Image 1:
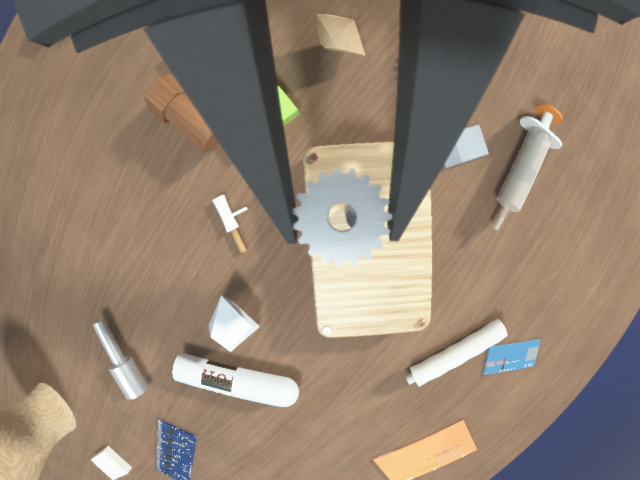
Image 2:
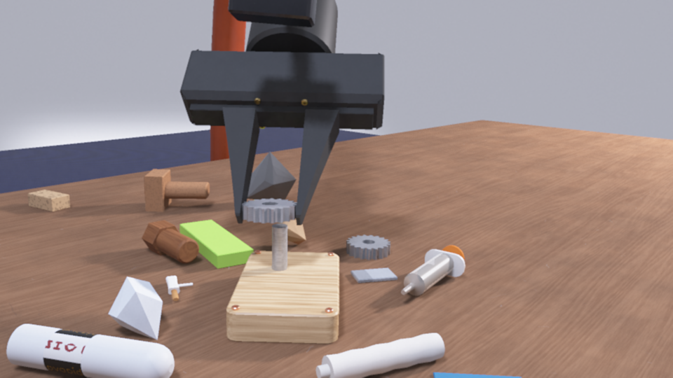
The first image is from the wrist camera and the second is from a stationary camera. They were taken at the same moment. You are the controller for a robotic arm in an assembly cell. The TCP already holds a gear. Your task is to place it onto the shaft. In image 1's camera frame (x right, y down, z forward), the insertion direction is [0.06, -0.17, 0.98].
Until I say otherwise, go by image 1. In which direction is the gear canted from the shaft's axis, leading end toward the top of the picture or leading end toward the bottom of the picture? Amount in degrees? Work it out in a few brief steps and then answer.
Leading end at [342, 216]
10 mm back along its center line: [342, 217]
If it were straight, that would be at [342, 219]
The difference has a component of 1.9 px toward the top of the picture
At about 2.79 px/mm, that's 1.9 / 2.79 = 0.7 mm
Its back end leans asin(0.7 / 10) = 4° that way, so its leading end points toward the bottom of the picture
Final answer: 4° down

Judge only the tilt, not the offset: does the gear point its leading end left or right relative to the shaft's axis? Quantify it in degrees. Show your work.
Leading end at [342, 216]
10 mm back along its center line: [342, 217]
If it were straight, that would be at [342, 219]
The difference has a component of 0.5 px left
At about 2.8 px/mm, that's 0.5 / 2.8 = 0.2 mm
Its back end leans asin(0.2 / 10) = 1° that way, so its leading end points right
Final answer: 1° right

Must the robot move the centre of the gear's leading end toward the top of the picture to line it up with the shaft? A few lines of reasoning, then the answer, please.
Leading end at [342, 216], shaft at [358, 217]
Gap along the axis ≈ 5.3 mm
Pushed straight on, it lands at [342, 215]
Its miss has a component of 1.9 px toward the top of the picture
Scale that way ≈ 2.46 px/mm
Offset = 1.9 / 2.46 = 0.8 mm
Final answer: no
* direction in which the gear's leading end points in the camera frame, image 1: [0.08, -0.11, 0.99]
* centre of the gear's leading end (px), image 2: [269, 217]
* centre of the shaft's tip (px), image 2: [279, 225]
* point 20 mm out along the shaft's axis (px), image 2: [279, 196]
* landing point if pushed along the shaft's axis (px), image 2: [269, 224]
